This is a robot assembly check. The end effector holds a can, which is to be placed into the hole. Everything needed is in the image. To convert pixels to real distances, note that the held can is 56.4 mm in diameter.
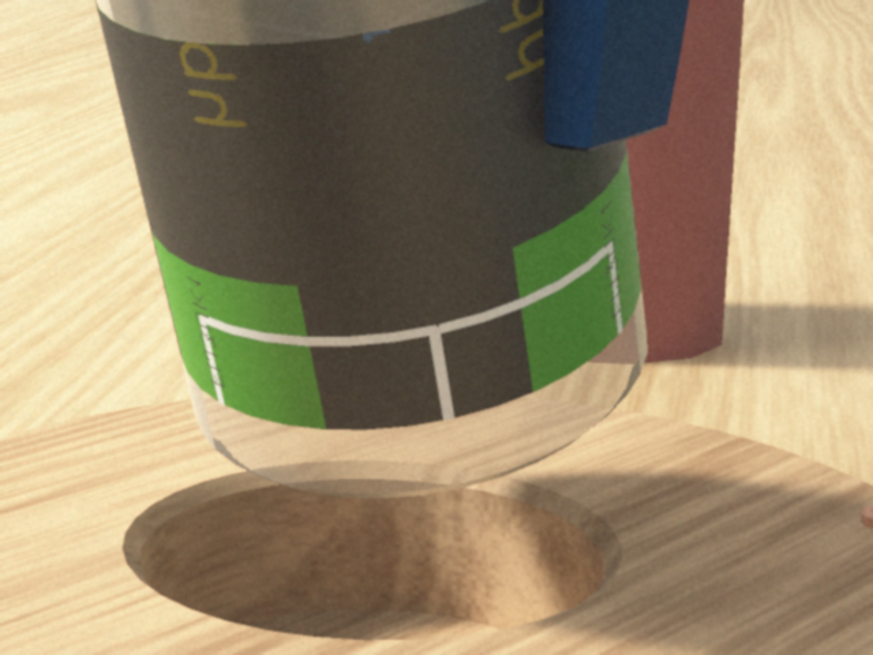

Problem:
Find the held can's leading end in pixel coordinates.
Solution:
(421, 376)
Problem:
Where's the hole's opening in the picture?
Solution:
(373, 539)
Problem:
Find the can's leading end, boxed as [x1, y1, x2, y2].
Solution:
[215, 273, 631, 497]
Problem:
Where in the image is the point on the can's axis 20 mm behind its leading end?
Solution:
(396, 233)
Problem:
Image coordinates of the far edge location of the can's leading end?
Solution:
(413, 278)
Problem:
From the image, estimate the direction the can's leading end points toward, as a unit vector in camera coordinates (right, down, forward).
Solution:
[0.14, 0.86, 0.49]
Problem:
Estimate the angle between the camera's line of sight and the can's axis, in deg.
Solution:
60
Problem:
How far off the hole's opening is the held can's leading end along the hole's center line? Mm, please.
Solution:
19.6 mm
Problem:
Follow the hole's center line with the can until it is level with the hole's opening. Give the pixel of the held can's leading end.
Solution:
(417, 525)
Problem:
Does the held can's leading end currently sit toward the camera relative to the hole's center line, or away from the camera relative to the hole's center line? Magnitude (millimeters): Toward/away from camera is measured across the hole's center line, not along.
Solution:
5.5 mm away
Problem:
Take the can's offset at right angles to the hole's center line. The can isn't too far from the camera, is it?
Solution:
Yes, it is.
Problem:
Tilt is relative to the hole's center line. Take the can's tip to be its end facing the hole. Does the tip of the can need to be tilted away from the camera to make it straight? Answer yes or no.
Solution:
no
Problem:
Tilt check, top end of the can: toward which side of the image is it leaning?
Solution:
Left
